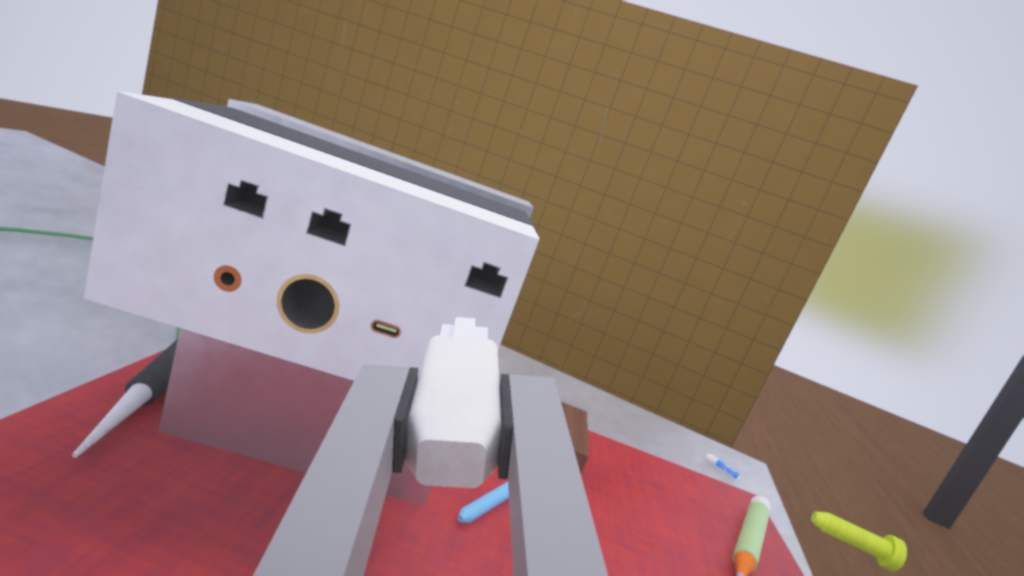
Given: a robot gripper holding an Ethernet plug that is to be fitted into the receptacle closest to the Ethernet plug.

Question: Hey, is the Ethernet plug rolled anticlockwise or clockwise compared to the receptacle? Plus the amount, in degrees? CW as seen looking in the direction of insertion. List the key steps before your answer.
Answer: Across its tip, its midline runs from (442, 335) to (486, 338)
Matched to the receptacle, that would run from (443, 330) to (485, 343)
So it's rolled about 14° anticlockwise
=> Anticlockwise, 14°
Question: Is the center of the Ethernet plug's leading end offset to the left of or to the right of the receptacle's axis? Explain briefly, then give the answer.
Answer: Tip at (464, 337), receptacle at (486, 281)
Gap along the axis ≈ 33.6 mm
Pushed straight in, it lands at (468, 301)
Its miss has a component of 15.6 px to the left
Scale that way ≈ 3.1 px/mm
Offset = 15.6 / 3.1 = 5.0 mm
=> Left
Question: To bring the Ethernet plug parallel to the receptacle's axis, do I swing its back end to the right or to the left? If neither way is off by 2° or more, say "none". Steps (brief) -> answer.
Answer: Tip at (464, 337)
50 mm back along its center line: (452, 447)
If it were straight, that would be at (450, 437)
The difference has a component of 2.6 px to the right
At about 5.83 px/mm, that's 2.6 / 5.83 = 0.4 mm
Its back end leans asin(0.4 / 50) = 0° that way
=> none
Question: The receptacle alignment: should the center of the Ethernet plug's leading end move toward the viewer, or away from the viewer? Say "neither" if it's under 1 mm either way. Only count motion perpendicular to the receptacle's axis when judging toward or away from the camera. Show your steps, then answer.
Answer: Tip at (464, 337), receptacle at (486, 281)
Gap along the axis ≈ 33.6 mm
Pushed straight in, it lands at (468, 301)
Its miss has a component of 21.2 px away from the viewer
Scale that way ≈ 2.99 px/mm
Offset = 21.2 / 2.99 = 7.1 mm
=> Toward
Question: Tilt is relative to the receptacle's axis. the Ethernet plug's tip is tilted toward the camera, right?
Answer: yes
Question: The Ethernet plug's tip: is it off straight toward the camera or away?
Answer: Toward, by 2°.
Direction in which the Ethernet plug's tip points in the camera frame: [-0.04, -0.30, 0.95]
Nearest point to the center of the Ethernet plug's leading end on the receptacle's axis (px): (485, 313)
